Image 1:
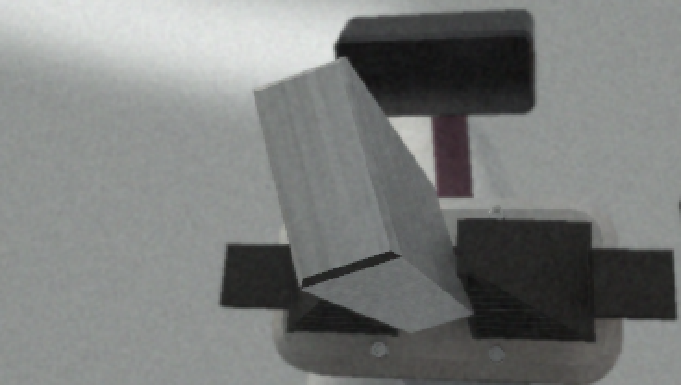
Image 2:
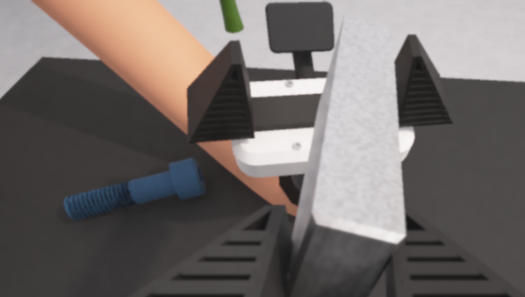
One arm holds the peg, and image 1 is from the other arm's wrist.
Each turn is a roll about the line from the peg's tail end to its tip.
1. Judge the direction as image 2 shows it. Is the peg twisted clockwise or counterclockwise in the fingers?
Clockwise
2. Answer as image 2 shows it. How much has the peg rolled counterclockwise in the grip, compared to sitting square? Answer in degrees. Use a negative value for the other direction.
-18
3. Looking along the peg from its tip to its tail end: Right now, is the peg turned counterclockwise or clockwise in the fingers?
Counterclockwise
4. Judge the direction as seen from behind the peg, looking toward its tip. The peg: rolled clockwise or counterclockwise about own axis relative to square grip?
Clockwise
